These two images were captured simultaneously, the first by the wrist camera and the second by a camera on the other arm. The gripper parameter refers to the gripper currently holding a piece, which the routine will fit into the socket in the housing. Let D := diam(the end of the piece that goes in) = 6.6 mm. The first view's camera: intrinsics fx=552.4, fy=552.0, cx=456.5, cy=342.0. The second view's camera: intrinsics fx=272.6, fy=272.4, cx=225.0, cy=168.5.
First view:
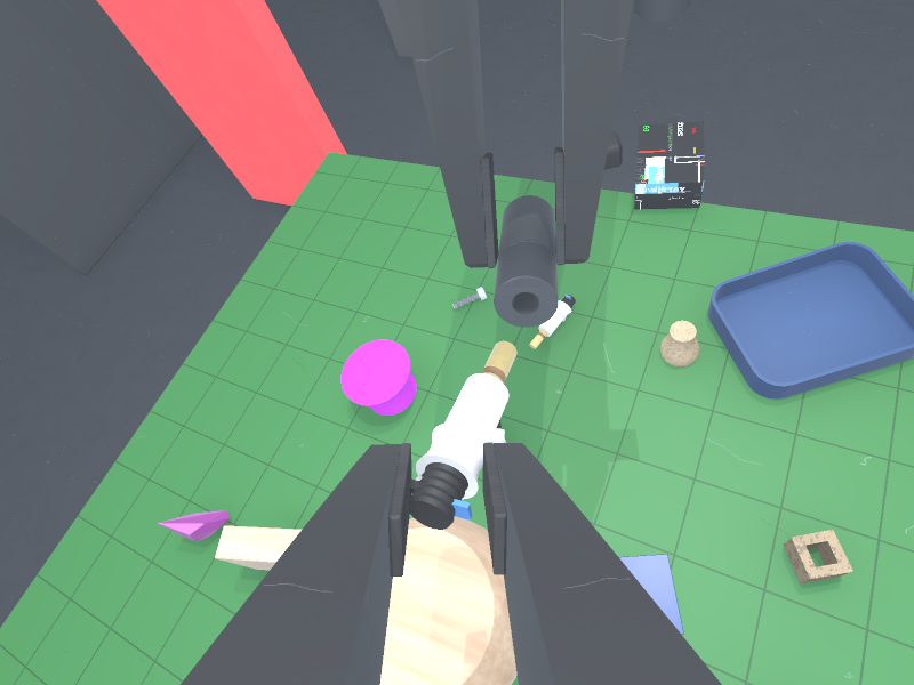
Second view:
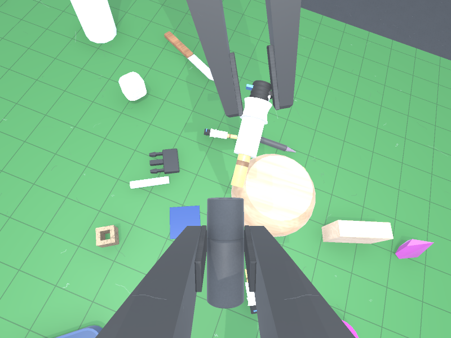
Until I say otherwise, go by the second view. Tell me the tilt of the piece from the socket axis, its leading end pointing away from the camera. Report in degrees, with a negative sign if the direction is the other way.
1
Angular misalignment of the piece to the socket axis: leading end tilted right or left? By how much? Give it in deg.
Left, 14°
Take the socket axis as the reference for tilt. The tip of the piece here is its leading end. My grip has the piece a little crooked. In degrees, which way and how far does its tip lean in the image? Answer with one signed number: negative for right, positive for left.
14°
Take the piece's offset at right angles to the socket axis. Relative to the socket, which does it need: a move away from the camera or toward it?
toward
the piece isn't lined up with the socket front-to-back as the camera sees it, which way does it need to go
forward, toward the camera
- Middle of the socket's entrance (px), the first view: (525, 303)
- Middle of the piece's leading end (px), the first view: (505, 349)
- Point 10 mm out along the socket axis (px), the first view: (524, 326)
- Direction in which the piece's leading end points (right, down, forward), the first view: [0.36, -0.62, 0.70]
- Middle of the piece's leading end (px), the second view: (236, 186)
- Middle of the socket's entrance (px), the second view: (225, 198)
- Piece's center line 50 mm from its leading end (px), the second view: (260, 93)
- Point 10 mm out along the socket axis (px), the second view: (225, 177)
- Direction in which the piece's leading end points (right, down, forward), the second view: [-0.25, 0.97, -0.02]
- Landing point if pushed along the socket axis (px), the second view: (236, 196)
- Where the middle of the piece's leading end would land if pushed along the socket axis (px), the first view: (506, 337)
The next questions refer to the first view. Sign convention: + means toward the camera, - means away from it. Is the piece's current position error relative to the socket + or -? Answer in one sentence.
The error is -.
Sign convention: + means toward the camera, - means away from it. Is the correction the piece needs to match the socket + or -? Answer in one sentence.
The correction is +.
